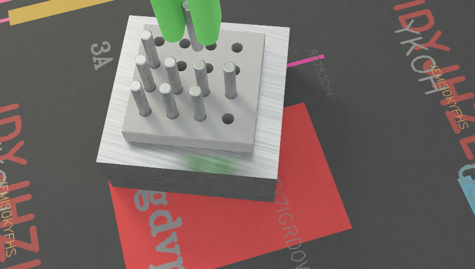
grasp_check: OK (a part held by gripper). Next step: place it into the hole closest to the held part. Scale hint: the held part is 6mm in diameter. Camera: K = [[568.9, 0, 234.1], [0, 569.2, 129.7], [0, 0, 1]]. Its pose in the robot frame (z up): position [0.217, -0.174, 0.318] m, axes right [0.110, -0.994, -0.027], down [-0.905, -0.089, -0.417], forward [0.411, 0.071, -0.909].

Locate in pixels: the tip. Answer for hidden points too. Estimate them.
[198, 47]
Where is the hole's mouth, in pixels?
[207, 68]
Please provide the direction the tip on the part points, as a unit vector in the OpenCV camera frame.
[0.06, 0.35, 0.94]
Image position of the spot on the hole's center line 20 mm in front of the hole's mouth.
[204, 48]
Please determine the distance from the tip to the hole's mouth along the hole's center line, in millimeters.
23 mm
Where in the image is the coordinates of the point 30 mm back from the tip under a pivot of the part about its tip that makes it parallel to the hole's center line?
[192, 10]
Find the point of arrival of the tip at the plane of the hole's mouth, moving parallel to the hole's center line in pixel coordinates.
[201, 70]
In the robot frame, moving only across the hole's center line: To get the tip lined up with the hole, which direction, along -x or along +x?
+x
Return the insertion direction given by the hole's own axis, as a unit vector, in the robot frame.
[0.00, 0.00, -1.00]
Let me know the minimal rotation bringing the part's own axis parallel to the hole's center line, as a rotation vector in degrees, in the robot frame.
[1, 4, 0]
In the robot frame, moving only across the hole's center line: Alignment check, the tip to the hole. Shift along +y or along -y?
-y
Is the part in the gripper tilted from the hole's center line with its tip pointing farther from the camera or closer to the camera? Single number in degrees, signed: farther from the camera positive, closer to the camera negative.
4
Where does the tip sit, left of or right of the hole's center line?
left
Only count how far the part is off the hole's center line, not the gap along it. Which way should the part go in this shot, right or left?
It should go right.
